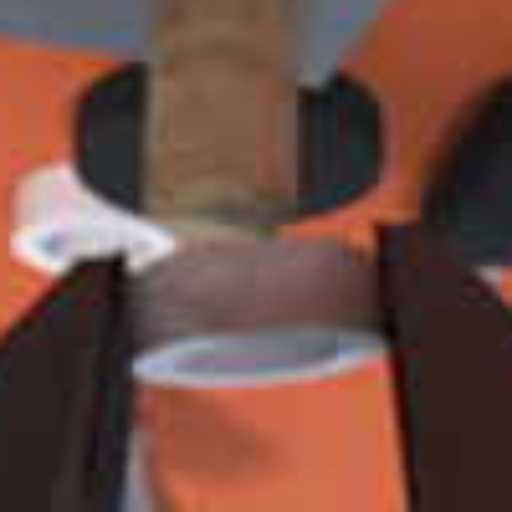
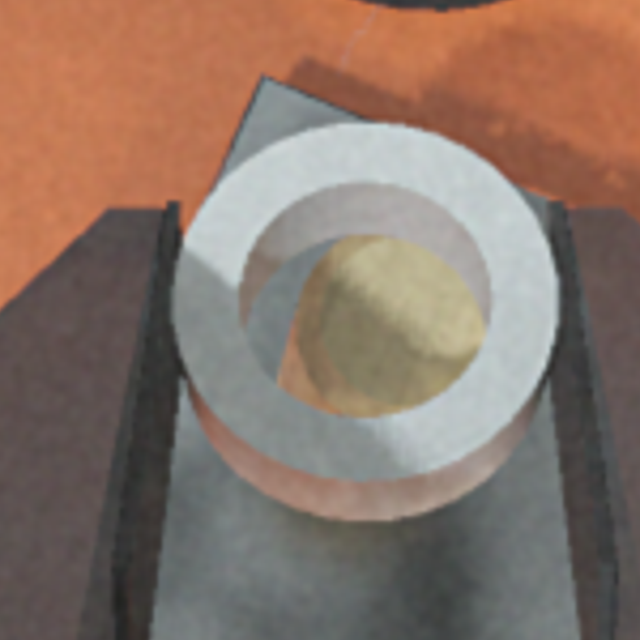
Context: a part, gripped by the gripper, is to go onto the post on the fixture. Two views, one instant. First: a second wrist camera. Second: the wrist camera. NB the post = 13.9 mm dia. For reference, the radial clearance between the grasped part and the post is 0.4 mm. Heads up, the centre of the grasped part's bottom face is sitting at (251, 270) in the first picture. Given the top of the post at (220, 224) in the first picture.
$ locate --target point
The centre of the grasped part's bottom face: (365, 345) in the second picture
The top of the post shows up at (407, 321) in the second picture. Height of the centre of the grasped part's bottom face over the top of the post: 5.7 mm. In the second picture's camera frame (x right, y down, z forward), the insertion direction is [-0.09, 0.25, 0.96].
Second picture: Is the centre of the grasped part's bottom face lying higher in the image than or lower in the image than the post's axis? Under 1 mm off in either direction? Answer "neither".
lower

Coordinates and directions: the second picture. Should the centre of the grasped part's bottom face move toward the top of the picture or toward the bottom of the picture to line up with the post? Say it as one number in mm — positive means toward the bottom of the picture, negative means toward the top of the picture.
-3

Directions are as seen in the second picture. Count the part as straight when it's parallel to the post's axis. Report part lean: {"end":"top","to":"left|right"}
{"end":"top","to":"left"}

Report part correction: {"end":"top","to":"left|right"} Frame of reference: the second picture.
{"end":"top","to":"right"}

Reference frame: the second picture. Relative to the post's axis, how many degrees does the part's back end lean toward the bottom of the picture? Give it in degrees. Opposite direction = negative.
-7

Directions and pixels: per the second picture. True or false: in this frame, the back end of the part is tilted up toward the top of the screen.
True
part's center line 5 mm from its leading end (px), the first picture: (256, 326)
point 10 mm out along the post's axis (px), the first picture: (218, 328)
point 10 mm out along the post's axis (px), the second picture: (425, 279)
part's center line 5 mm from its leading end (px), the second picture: (365, 316)
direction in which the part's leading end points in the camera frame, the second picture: [0.00, 0.36, 0.93]
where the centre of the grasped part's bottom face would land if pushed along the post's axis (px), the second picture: (356, 367)
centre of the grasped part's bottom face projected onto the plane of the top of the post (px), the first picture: (251, 210)
